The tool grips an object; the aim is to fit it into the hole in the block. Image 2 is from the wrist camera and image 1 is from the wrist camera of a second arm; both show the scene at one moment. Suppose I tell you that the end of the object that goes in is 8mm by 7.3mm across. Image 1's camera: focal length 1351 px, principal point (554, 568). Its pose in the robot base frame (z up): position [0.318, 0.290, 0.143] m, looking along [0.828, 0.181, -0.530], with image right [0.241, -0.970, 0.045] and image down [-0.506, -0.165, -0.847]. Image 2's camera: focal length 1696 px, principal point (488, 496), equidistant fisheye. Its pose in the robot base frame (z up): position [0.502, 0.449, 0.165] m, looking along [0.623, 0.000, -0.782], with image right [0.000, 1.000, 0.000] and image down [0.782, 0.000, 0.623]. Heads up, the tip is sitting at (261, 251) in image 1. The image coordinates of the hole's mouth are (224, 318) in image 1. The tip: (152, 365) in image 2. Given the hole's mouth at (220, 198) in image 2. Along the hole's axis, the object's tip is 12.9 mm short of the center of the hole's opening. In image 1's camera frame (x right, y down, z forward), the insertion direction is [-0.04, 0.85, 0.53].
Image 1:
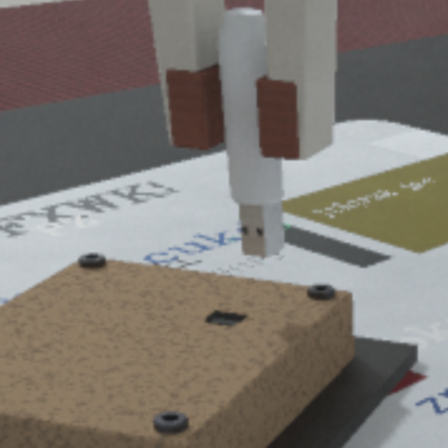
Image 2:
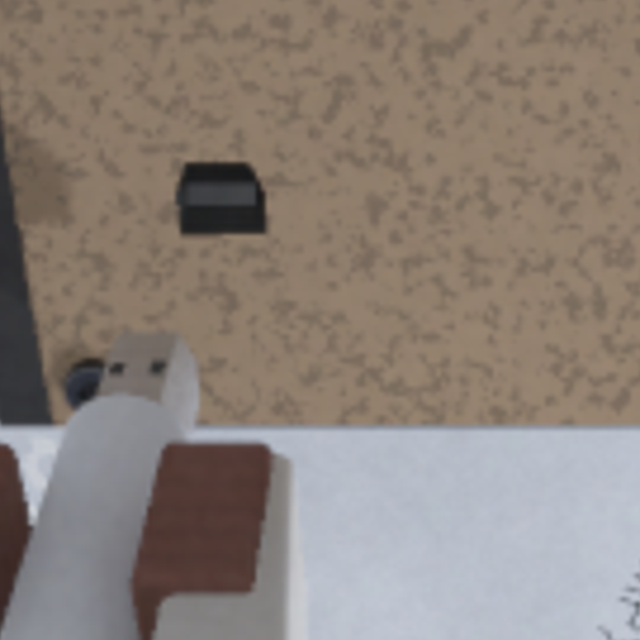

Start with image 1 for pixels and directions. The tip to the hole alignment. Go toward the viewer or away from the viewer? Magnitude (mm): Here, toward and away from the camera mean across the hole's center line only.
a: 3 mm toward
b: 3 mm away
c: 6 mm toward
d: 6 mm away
c
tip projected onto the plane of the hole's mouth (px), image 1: (265, 306)
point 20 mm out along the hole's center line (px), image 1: (217, 230)
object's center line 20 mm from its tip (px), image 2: (113, 508)
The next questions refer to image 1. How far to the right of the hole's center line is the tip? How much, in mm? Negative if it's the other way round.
9
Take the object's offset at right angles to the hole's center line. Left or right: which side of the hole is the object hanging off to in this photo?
right
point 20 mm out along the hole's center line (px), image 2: (188, 316)
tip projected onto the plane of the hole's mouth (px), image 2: (174, 289)
